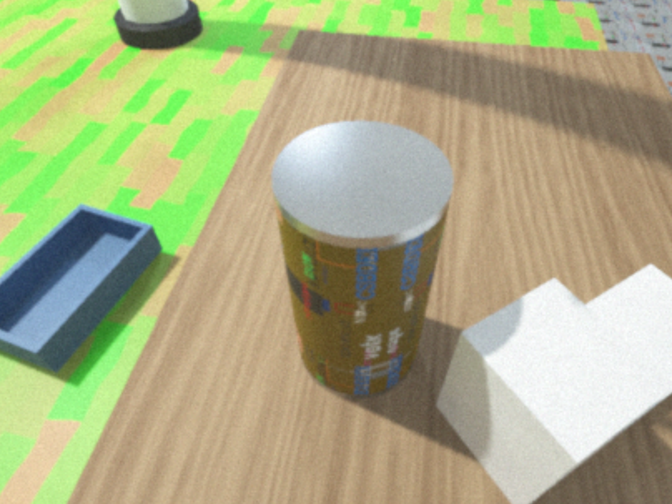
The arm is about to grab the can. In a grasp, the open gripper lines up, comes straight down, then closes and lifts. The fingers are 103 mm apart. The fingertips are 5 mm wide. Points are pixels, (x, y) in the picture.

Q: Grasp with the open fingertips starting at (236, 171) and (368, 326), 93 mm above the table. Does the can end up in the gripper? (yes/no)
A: no
